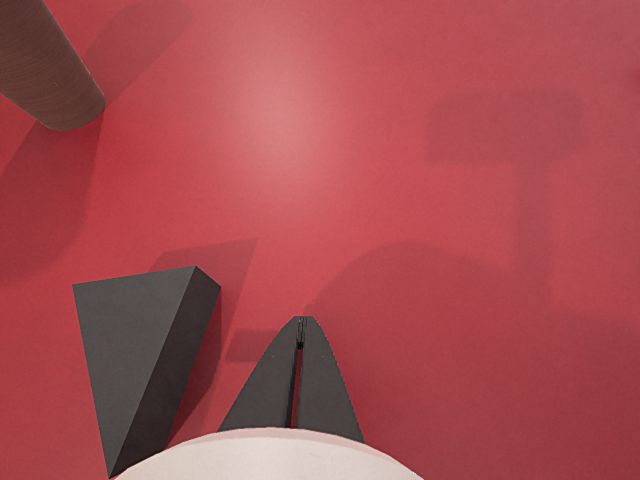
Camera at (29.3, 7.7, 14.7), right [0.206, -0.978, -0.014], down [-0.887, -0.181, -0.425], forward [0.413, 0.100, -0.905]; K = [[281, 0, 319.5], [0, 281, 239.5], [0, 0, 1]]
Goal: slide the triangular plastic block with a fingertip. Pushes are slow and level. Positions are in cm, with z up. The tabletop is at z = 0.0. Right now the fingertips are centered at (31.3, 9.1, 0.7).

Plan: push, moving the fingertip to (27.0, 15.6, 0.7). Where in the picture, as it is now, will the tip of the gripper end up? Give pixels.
(141, 385)

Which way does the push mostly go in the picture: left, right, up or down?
left

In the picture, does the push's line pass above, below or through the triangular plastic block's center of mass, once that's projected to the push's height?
Below it

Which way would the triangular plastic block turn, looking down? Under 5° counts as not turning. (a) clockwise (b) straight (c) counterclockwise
a

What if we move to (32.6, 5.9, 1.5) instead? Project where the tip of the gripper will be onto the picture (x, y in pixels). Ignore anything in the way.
(376, 303)

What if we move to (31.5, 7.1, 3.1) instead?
(350, 314)

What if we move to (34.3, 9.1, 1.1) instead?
(317, 260)

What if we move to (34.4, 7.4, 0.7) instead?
(349, 267)

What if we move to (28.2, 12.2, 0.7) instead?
(222, 373)
